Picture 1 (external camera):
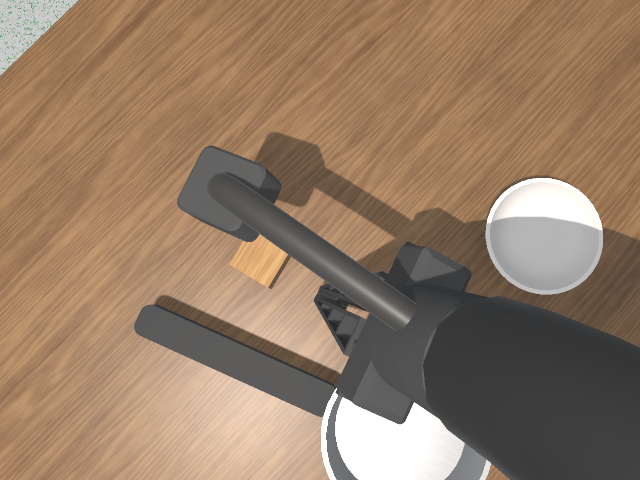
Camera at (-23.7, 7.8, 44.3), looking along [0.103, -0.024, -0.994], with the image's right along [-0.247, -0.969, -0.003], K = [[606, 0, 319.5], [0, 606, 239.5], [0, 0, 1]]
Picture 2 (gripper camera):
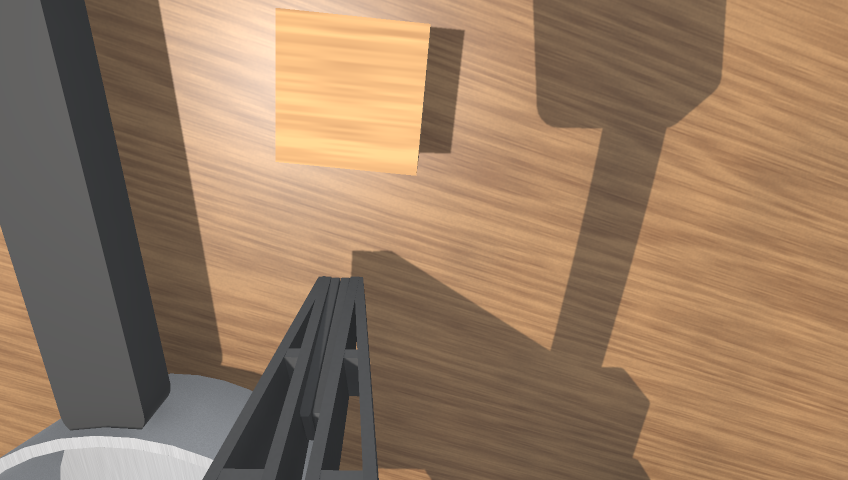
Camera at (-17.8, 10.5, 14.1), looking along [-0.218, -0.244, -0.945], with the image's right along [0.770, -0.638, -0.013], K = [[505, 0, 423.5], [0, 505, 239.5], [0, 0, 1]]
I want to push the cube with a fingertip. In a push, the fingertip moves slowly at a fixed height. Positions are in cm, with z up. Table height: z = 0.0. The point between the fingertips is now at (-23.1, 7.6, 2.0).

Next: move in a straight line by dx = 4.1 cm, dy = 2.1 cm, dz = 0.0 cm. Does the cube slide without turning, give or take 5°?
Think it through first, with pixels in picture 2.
The push goes from (342, 289) to (409, 127).
In picture 2, it goes mostly up.
The center of mass is at (359, 92).
The push's line passes right of the center of mass.
Pushing up, right of the center of mass, turns it counterclockwise.
Answer: No.

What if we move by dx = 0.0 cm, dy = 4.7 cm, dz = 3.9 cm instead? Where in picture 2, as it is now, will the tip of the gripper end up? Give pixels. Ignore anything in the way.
(119, 188)

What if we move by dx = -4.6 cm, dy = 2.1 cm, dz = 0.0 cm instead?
(168, 333)

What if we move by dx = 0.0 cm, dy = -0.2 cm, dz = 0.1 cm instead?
(348, 298)
